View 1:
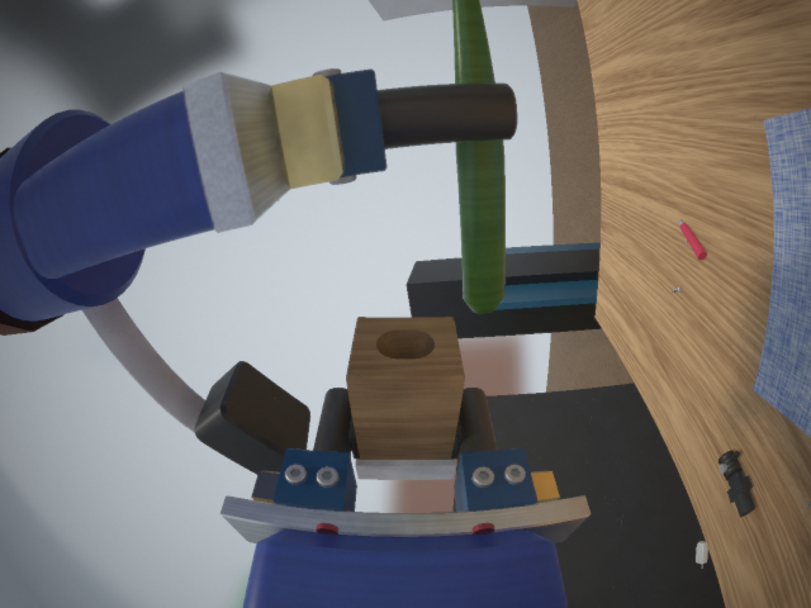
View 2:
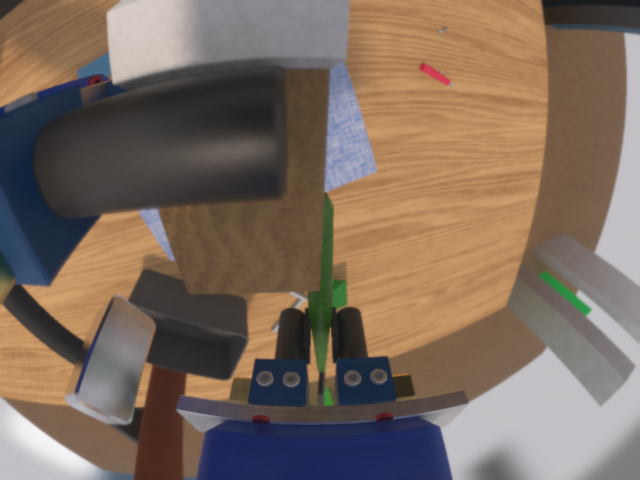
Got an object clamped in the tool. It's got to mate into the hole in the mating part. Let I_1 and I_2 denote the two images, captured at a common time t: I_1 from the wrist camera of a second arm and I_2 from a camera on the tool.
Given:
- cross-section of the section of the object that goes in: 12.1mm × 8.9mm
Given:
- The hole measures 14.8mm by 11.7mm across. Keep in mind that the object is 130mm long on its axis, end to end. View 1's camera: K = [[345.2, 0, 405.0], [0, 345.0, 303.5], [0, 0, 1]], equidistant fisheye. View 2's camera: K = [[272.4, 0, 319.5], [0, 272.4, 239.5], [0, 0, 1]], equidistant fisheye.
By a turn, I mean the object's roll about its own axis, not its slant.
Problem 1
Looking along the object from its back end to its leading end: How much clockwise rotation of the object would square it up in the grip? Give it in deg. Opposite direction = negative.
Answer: 4
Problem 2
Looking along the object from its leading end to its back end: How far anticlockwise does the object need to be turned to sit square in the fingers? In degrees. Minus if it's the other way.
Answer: 4
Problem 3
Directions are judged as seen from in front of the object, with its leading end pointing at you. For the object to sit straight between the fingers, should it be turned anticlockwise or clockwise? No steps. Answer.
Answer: Anticlockwise
